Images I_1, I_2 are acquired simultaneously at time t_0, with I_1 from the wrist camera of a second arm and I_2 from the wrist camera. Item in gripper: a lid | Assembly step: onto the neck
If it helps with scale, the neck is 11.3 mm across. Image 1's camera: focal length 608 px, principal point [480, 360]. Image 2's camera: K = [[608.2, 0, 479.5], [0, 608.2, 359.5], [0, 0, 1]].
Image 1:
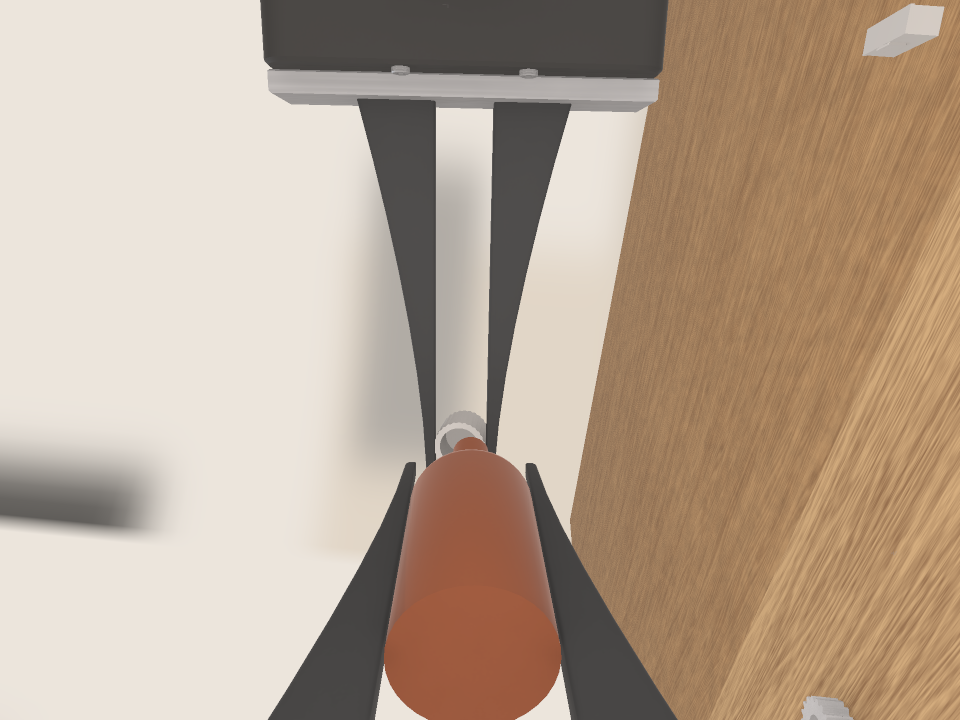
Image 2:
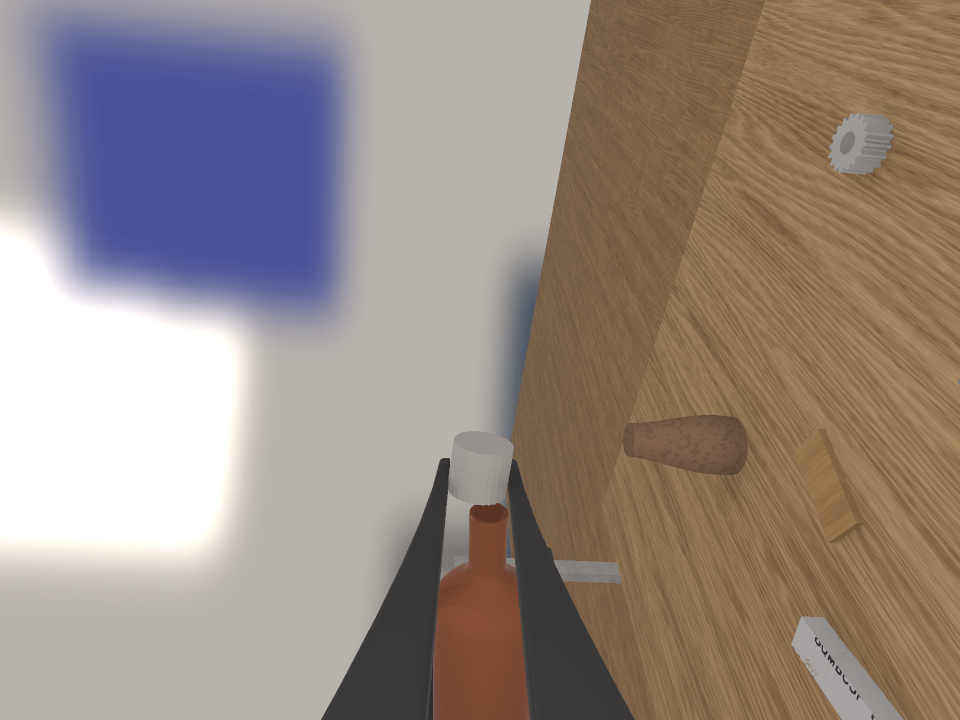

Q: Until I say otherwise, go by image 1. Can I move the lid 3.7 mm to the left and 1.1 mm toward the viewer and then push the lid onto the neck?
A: No. That move goes the wrong way. Swing the lid's rear end 7° to the left and 6° toward the viewer, pivoting on its leading end. Move the lid 3.7 mm to the right and 1.1 mm toward the viewer. Then guide it straight on.
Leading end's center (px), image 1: [459, 447]
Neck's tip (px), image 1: [470, 452]
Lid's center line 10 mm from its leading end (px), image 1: [463, 437]
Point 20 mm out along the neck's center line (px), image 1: [470, 427]
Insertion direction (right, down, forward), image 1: [0.02, 0.30, -0.95]
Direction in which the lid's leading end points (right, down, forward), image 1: [-0.10, 0.19, -0.98]
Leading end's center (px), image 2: [476, 490]
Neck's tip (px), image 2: [488, 512]
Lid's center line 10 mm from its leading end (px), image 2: [481, 458]
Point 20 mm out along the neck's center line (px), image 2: [490, 450]
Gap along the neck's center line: 6.4 mm
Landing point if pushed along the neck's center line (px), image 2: [476, 509]
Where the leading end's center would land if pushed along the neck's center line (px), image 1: [459, 455]
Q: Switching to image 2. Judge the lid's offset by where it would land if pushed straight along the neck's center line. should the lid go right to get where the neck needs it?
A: yes
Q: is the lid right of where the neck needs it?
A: no
